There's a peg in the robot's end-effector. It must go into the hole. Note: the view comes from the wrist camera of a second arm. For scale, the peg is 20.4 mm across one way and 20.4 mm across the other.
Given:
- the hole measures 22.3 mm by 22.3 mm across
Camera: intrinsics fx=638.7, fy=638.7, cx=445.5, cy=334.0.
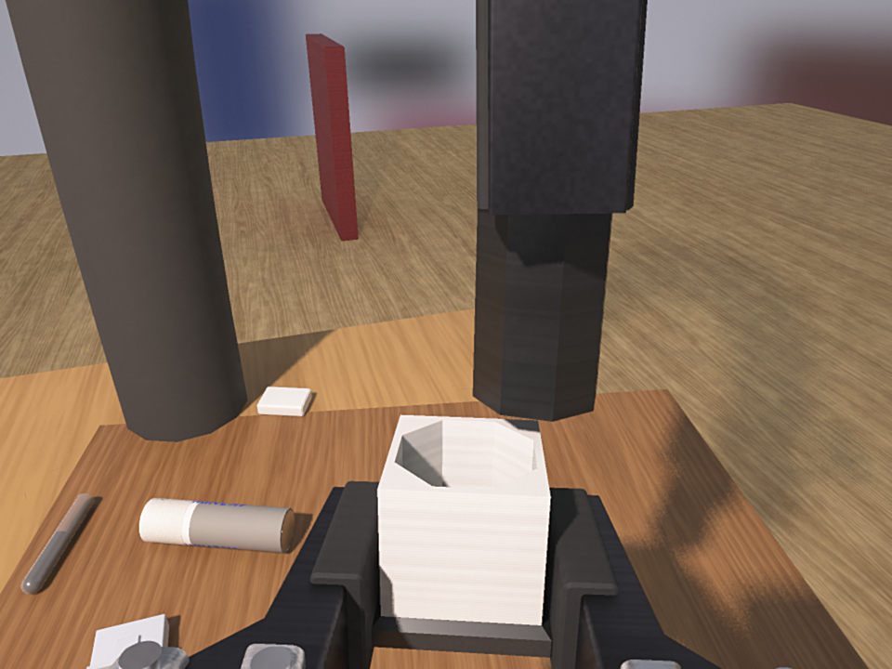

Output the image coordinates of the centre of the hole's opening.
[466, 450]
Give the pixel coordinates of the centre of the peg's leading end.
[535, 393]
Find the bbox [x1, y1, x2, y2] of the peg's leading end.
[474, 371, 596, 420]
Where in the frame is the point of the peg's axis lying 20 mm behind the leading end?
[541, 281]
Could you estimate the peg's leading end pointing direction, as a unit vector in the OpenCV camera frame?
[-0.01, 0.95, 0.31]
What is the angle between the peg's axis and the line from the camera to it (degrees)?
67
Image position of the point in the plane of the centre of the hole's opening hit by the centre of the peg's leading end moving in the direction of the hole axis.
[533, 424]
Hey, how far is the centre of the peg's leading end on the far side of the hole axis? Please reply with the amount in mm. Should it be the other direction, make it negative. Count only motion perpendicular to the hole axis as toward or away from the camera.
11
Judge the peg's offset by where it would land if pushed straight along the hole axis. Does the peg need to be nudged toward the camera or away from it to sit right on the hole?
Toward it
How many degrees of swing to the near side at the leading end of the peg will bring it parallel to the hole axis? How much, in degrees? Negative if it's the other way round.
0
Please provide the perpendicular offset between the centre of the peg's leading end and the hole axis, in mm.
16
